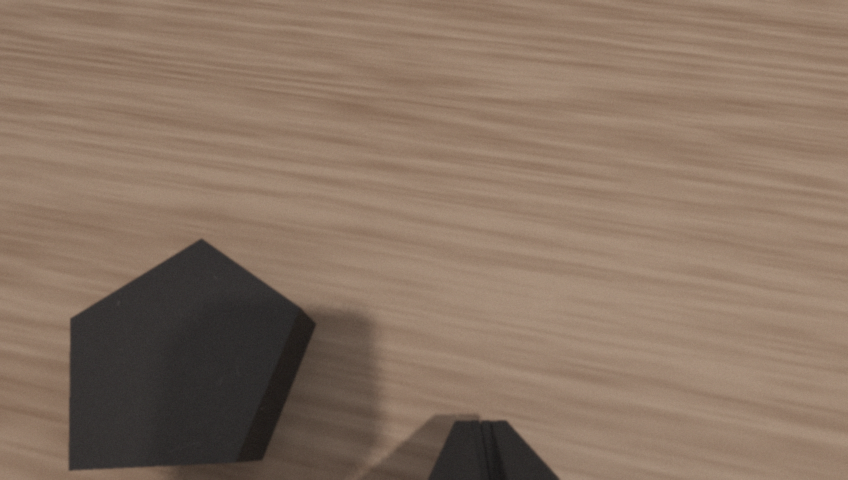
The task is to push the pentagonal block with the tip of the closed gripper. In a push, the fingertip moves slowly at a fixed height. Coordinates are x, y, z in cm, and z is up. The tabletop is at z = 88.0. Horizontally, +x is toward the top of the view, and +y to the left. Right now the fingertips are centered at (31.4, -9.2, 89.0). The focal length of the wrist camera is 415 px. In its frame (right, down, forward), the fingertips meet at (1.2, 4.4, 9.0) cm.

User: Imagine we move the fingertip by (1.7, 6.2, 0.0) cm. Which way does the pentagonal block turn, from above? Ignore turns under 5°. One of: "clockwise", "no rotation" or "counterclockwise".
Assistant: no rotation

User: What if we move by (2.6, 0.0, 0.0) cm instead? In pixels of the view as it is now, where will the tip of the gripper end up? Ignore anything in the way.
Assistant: (473, 326)
